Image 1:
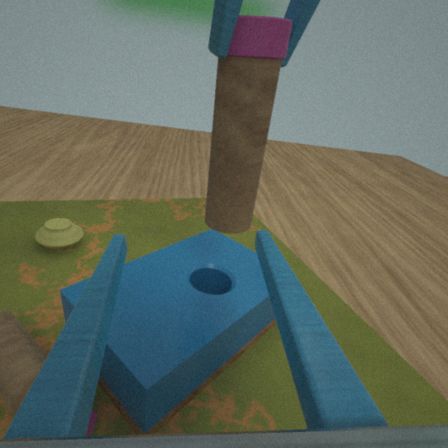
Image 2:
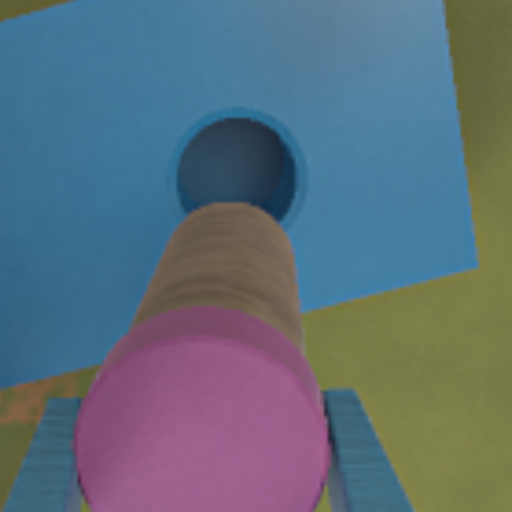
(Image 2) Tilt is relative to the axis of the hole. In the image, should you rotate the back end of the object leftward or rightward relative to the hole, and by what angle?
Rightward, 4°
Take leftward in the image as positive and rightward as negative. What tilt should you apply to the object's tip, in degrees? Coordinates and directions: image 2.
4°
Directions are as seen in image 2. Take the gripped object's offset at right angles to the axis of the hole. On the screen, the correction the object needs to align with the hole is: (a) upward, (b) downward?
(a) upward
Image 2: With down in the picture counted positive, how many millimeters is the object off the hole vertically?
7.5 mm
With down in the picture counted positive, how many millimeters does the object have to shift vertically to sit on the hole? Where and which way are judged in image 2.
-7.5 mm
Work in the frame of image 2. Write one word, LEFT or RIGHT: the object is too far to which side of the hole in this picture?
LEFT
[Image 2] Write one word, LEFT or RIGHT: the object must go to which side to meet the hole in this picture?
RIGHT
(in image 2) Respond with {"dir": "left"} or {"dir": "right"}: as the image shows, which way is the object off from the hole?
{"dir": "left"}
